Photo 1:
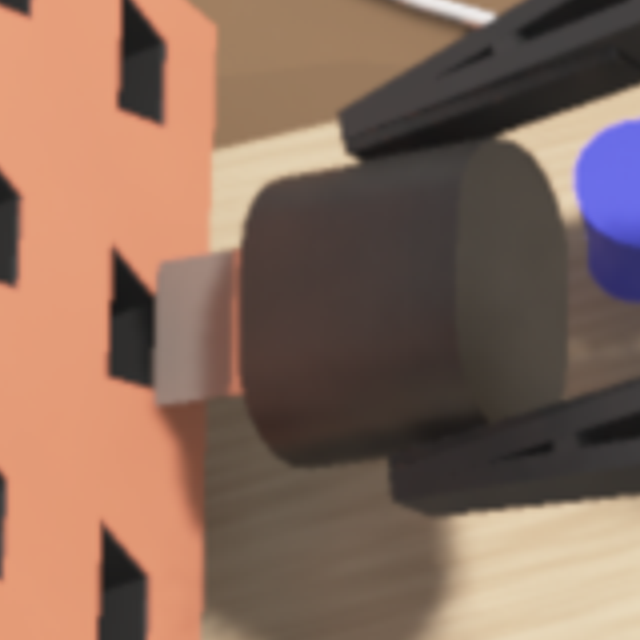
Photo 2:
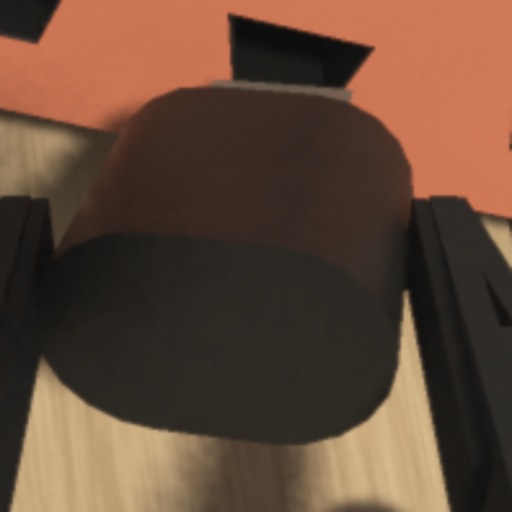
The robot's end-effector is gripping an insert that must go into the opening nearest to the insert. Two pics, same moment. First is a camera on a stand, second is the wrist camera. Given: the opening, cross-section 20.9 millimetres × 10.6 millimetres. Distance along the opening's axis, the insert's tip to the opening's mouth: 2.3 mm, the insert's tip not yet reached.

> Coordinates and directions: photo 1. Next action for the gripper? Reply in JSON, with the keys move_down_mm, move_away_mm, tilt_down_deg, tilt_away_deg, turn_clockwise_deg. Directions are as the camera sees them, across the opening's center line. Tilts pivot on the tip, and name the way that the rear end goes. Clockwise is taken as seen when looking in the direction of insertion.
{"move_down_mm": -3.9, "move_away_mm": -5.8, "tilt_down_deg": -9, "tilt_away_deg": 6, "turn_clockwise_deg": 14}
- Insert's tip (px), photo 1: (176, 341)
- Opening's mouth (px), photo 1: (133, 327)
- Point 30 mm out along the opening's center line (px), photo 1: (313, 262)
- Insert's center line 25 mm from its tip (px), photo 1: (324, 318)
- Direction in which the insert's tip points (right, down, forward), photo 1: [-0.81, 0.08, 0.58]
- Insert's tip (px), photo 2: (282, 114)
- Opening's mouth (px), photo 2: (291, 65)
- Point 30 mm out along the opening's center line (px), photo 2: (301, 172)
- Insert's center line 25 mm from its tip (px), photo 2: (255, 200)
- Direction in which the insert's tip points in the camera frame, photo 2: [0.18, -0.56, 0.81]
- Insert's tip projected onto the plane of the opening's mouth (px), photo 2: (281, 107)
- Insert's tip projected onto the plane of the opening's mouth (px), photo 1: (163, 346)
